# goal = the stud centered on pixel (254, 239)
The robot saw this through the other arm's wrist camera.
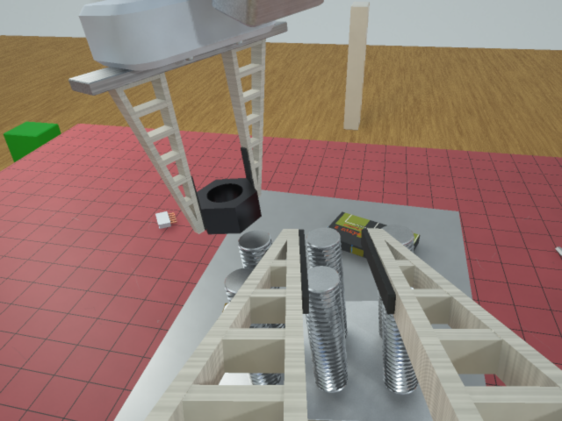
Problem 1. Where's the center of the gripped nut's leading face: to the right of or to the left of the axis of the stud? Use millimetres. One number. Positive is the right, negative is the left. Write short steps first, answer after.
Leading end at [230, 217], stud at [254, 239]
Gap along the axis ≈ 13.4 mm
Pushed straight on, it lands at [234, 233]
Its miss has a component of 18.4 px to the left
Scale that way ≈ 1.44 px/mm
Offset = 18.4 / 1.44 = 12.8 mm
Answer: -12.8

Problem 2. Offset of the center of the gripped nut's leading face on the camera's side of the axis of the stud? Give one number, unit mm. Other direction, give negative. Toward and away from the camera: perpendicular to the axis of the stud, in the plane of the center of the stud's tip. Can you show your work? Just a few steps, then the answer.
Leading end at [230, 217], stud at [254, 239]
Gap along the axis ≈ 13.4 mm
Pushed straight on, it lands at [234, 233]
Its miss has a component of 9.8 px further from the camera
Scale that way ≈ 0.8 px/mm
Offset = 9.8 / 0.8 = 12.2 mm
Answer: -12.2
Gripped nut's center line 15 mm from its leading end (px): [226, 199]
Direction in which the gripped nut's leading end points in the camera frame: [0.13, 0.83, 0.54]
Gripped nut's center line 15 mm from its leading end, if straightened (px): [226, 199]
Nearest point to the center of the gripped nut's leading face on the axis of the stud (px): [250, 223]
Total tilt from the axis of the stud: 1°
